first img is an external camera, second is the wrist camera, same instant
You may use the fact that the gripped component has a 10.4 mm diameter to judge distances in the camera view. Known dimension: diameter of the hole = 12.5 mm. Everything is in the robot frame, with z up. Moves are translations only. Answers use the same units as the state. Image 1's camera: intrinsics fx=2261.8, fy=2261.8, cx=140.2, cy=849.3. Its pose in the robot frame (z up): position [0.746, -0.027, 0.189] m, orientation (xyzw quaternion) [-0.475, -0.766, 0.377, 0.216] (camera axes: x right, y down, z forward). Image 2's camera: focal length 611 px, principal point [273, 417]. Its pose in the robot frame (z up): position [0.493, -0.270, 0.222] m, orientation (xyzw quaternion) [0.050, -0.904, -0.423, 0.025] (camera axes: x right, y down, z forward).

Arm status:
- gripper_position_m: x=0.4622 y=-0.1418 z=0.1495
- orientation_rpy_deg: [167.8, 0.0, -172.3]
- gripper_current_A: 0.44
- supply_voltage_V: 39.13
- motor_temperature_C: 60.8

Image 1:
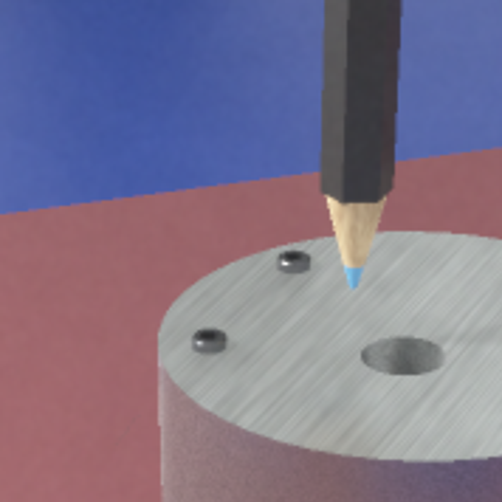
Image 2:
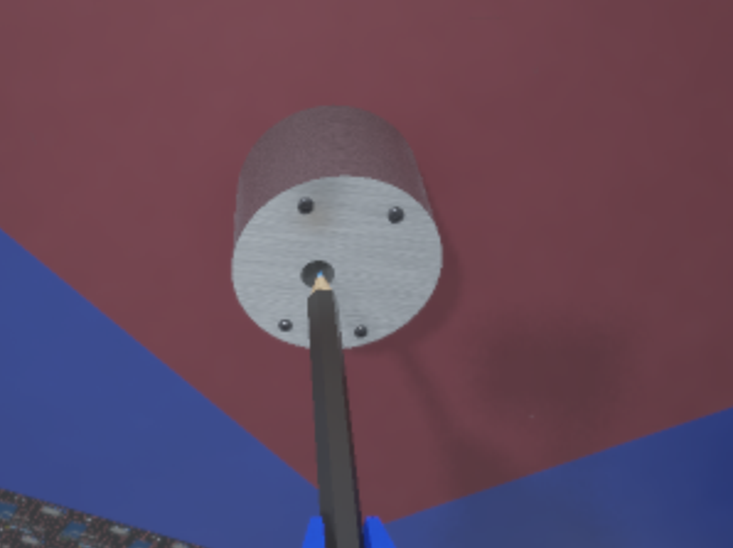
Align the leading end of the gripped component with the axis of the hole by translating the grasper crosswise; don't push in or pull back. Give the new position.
x=0.4613 y=-0.1339 z=0.1495
